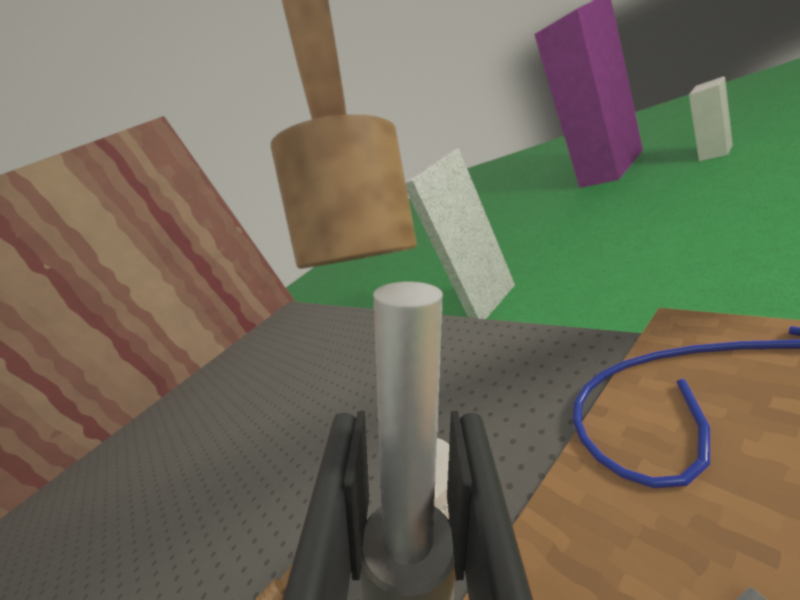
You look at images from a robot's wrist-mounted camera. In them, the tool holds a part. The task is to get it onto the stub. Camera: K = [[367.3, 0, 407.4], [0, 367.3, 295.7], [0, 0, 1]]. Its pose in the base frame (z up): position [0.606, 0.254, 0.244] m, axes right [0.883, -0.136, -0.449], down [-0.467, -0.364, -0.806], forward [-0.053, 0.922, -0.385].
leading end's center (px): (358, 258)
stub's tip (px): (408, 293)
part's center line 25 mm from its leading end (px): (314, 38)
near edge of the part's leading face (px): (350, 258)
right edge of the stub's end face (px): (441, 292)
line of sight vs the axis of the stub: 69°
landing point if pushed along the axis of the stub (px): (359, 282)
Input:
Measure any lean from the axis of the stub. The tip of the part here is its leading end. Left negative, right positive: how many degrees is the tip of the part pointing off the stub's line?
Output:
9°
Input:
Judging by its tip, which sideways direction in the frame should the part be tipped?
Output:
Left
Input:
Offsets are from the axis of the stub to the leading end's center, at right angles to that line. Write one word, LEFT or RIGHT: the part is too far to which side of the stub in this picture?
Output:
LEFT
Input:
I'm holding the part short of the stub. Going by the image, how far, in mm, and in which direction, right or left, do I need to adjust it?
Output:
5.7 mm, right
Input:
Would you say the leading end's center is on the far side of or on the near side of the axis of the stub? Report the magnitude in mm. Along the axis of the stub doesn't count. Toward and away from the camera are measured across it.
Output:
far side, 4.1 mm
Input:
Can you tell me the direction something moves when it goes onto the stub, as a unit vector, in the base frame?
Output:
[-0.45, 0.00, -0.89]
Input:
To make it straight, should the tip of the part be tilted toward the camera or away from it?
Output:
The tip should be tilted 16° away from the camera.
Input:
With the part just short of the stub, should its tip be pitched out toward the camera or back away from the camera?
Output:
Back away from the camera
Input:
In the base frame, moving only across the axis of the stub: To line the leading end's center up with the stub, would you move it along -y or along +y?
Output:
-y
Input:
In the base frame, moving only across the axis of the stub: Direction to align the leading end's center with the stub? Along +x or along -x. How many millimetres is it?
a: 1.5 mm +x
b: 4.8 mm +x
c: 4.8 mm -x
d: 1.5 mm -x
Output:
b
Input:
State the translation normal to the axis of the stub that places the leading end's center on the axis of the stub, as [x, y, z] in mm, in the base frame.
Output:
[4.8, -4.4, -2.5]
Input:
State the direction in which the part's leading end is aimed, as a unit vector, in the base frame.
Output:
[-0.30, -0.28, -0.91]
